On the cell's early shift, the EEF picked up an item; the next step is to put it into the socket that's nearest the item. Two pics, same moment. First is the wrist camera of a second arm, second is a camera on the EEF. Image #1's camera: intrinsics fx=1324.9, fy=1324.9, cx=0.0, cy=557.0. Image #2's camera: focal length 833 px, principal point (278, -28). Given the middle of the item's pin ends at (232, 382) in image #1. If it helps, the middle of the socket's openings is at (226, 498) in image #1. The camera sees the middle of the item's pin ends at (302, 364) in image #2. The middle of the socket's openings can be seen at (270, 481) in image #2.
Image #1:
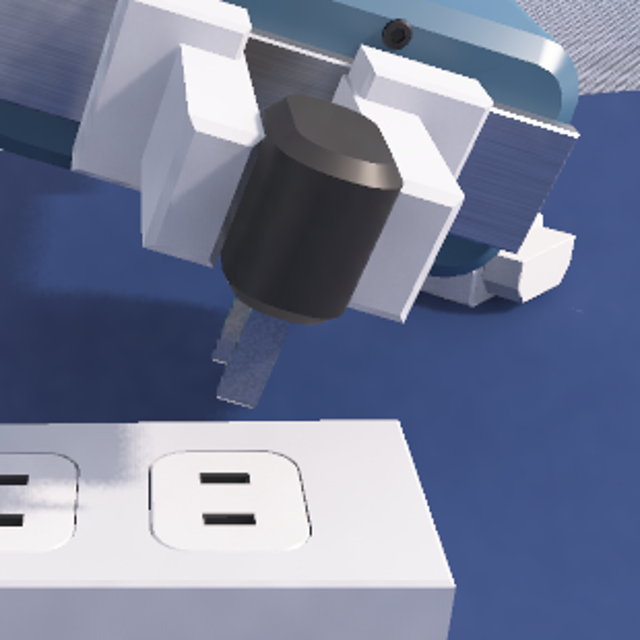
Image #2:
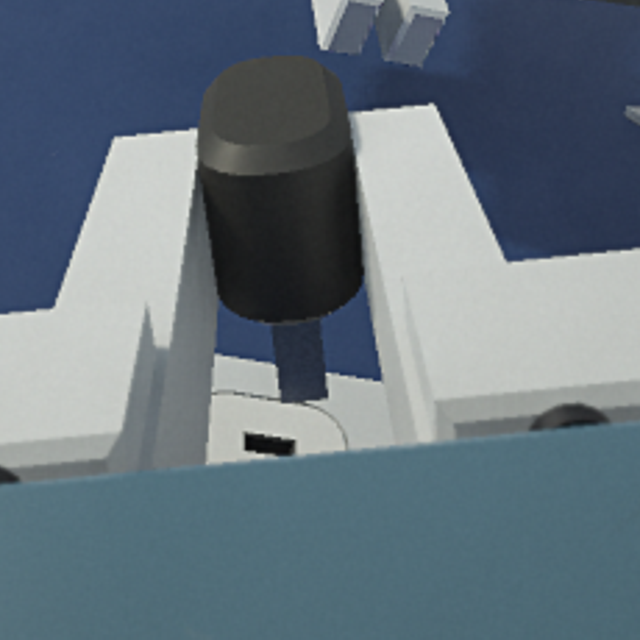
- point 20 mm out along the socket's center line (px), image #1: (231, 389)
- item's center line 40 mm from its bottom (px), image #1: (335, 135)
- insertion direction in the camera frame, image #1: [0.06, 0.82, 0.56]
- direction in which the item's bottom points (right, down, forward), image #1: [-0.26, 0.78, 0.57]
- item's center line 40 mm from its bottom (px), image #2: (271, 103)
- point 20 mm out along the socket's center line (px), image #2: (300, 372)
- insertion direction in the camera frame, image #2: [-0.21, 0.94, 0.28]
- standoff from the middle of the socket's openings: 21.3 mm
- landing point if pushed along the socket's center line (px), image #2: (270, 480)
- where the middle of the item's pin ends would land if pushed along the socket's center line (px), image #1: (226, 498)

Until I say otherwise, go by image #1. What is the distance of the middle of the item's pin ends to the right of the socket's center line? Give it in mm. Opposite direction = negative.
0.0

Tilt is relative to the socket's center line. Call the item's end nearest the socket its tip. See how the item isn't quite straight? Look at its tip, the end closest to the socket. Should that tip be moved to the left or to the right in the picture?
Right

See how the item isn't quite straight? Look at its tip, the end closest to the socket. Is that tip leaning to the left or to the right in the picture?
Left

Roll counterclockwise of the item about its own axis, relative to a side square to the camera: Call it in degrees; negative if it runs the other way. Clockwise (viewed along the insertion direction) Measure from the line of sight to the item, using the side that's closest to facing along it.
13
